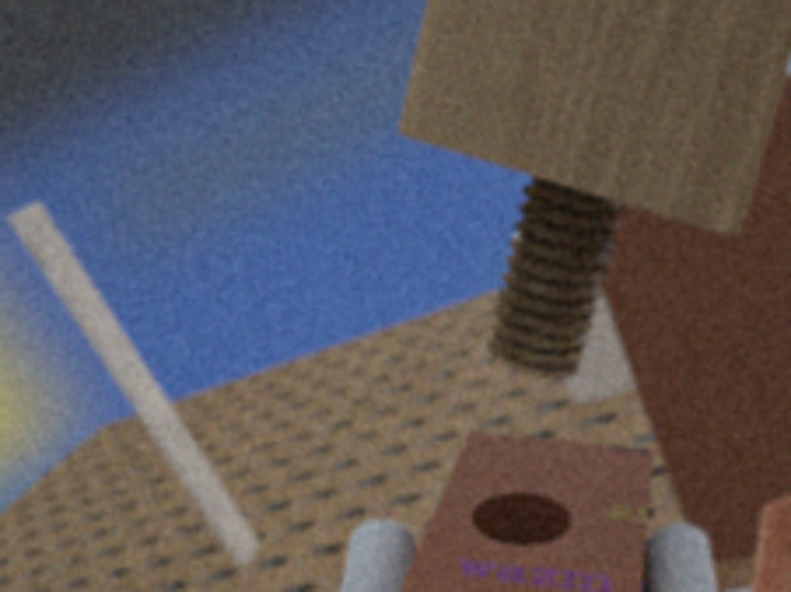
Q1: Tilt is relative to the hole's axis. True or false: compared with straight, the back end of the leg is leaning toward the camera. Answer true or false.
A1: false

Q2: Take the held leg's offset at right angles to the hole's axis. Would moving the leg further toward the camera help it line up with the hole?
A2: Yes

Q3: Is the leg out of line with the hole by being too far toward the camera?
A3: No

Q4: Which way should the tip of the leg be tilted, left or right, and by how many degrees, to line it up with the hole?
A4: Right, 12 degrees

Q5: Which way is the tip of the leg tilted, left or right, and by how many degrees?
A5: Left, 12 degrees
